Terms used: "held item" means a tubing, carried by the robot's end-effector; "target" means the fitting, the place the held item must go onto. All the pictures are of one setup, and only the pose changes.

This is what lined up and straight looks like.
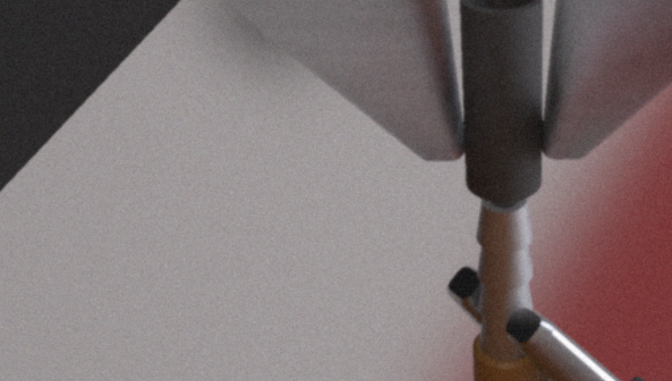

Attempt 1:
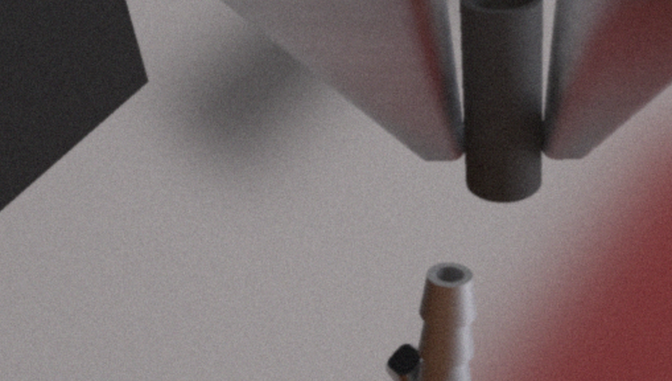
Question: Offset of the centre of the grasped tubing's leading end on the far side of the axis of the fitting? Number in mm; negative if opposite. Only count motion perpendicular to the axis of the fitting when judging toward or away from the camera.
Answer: 5.8

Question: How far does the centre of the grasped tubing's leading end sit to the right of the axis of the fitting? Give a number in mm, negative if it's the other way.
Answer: 7.1

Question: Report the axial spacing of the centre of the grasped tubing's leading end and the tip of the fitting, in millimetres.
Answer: 12.7 mm
